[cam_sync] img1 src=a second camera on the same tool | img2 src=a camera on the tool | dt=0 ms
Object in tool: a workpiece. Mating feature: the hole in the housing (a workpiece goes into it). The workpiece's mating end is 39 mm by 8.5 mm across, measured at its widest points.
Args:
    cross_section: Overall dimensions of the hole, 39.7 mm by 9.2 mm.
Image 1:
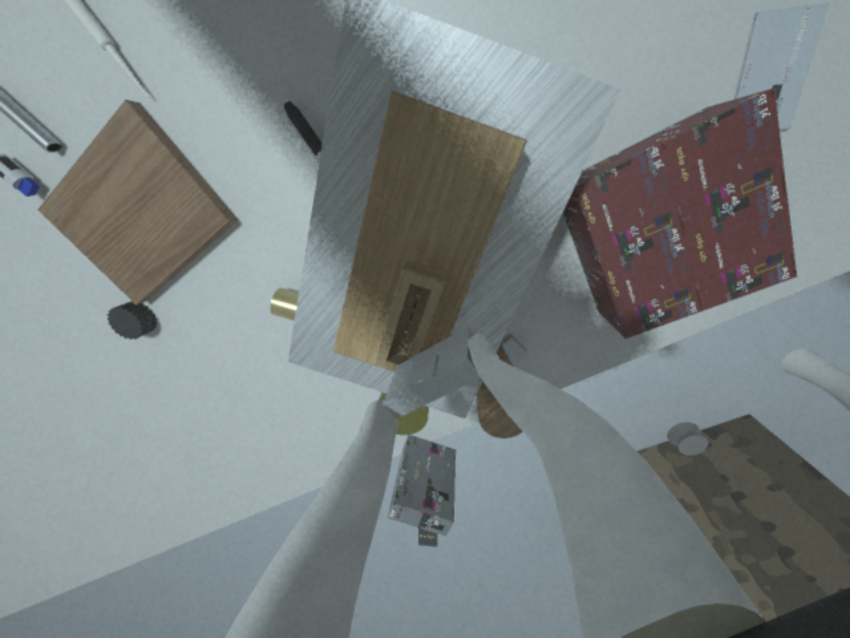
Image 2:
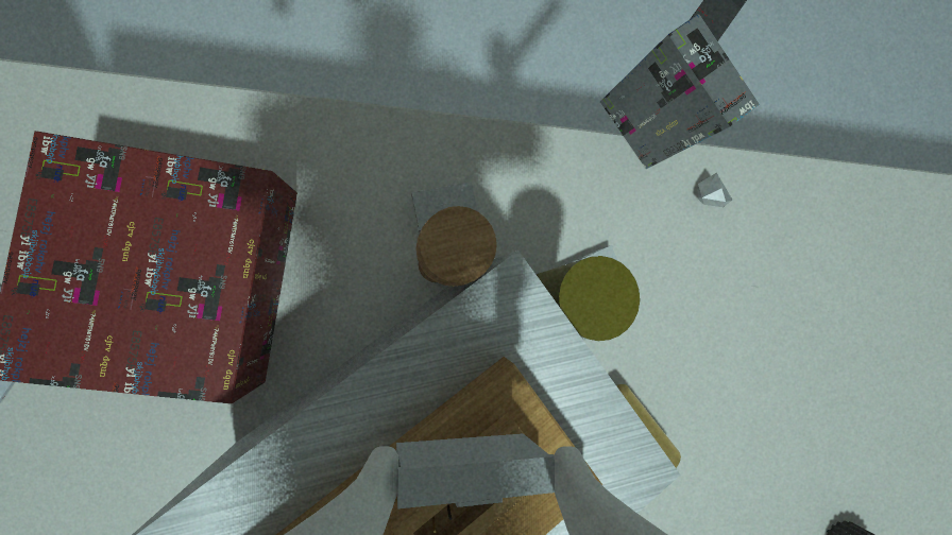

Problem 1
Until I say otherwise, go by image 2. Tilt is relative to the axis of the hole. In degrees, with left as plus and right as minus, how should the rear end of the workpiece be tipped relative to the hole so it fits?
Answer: +4.9°

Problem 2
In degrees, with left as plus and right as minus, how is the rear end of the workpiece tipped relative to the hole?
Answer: -4.9°

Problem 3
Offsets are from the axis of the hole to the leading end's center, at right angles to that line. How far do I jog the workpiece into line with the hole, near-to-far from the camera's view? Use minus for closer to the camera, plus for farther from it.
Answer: +16.8 mm

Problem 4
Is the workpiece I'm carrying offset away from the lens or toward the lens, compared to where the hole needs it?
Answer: It's offset toward the lens.

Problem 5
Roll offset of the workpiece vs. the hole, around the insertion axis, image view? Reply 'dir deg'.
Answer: cw 36.3
